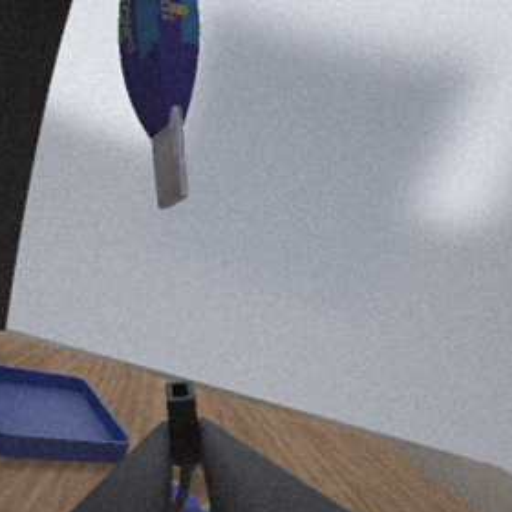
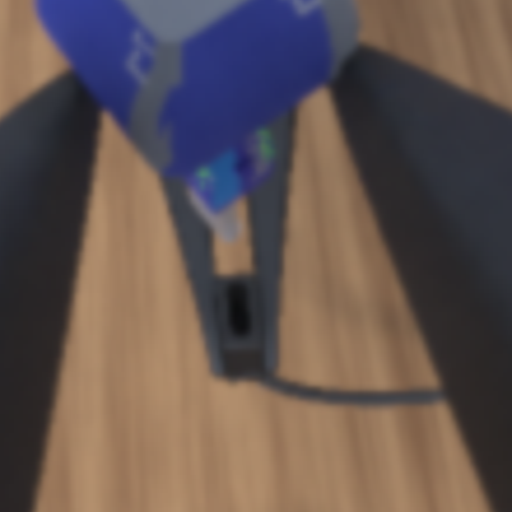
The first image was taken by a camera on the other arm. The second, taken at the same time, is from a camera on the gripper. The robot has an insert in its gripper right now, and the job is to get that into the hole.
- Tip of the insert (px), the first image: (172, 202)
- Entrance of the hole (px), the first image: (179, 389)
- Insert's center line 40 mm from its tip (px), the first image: (155, 25)
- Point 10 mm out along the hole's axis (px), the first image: (177, 359)
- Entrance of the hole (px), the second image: (238, 309)
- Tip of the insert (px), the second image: (214, 215)
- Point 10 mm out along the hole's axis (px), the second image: (237, 290)
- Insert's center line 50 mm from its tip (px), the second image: (201, 99)
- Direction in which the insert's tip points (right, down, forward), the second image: [0.14, 0.44, 0.89]
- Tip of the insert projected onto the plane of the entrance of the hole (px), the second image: (227, 327)
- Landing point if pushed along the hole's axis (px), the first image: (188, 384)

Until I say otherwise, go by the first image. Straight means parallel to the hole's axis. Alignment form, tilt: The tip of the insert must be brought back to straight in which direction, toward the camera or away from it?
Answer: The tip must be brought back 9° away from the camera.

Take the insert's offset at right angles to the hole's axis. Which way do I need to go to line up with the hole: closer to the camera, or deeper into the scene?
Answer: Closer to the camera.

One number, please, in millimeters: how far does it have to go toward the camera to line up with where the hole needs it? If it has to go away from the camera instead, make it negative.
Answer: +4.4 mm

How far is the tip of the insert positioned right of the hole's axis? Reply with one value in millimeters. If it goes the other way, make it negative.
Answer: 3.0

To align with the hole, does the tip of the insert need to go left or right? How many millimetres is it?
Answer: Left, 3.0 mm

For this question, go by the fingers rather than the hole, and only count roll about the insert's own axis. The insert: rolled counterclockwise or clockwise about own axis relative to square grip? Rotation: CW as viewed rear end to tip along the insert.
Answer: Counterclockwise

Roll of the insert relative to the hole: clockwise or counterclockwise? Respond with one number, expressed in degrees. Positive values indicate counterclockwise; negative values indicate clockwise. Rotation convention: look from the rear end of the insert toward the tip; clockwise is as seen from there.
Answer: 32

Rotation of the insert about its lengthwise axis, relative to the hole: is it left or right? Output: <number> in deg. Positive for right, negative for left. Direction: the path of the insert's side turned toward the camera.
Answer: 32

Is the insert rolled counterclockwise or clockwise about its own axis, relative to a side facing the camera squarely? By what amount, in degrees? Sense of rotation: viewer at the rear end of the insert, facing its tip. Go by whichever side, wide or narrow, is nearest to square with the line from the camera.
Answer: Counterclockwise, 33 deg

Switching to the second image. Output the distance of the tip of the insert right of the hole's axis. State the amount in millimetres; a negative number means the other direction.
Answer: -3.1

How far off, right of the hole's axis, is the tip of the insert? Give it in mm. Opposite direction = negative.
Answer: -3.1
